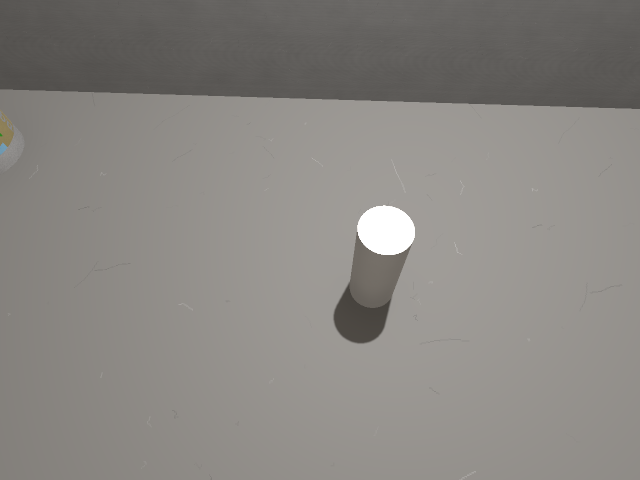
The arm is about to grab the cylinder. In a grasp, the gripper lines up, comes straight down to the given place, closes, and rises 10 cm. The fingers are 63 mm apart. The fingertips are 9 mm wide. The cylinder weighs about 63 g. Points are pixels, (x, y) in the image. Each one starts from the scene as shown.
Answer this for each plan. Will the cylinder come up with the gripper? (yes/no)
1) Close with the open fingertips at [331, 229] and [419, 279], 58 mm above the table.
yes
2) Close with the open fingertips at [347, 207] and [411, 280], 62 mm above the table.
yes
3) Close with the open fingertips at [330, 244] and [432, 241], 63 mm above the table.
yes
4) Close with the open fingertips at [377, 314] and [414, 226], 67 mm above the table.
no
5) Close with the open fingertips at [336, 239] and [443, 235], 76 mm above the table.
yes
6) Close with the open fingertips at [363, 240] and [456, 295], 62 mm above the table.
no
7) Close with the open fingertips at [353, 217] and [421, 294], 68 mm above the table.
yes
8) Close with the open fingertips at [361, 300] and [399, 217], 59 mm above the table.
yes
